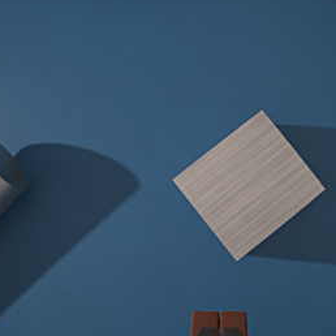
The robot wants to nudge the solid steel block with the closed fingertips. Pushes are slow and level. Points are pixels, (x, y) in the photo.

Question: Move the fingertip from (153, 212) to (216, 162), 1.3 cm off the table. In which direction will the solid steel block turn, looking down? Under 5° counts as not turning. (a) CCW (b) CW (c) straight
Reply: b
